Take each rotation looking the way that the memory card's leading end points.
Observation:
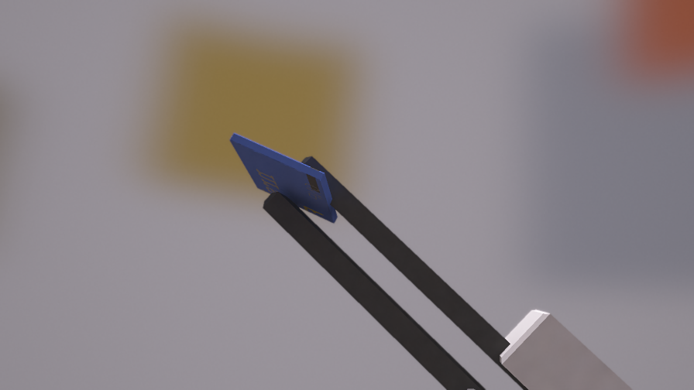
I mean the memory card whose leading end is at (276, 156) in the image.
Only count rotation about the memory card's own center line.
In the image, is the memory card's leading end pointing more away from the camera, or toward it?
Toward
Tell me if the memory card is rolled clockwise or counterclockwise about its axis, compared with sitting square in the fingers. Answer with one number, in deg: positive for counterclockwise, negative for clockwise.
-19
